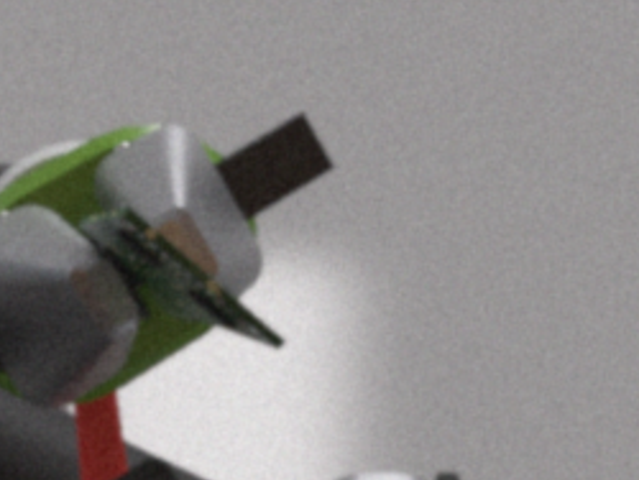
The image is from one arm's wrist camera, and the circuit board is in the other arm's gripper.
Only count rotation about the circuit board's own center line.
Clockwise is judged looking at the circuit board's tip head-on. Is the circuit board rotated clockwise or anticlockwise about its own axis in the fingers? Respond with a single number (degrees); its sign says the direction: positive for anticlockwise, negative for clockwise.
+19
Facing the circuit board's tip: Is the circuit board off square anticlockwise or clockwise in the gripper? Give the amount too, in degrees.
anticlockwise, 19 deg
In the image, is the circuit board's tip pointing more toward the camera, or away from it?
toward
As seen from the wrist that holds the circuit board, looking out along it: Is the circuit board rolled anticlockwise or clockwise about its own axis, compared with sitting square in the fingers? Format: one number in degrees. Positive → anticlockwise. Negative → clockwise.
-19
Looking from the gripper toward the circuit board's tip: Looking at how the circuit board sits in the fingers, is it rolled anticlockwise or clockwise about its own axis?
clockwise
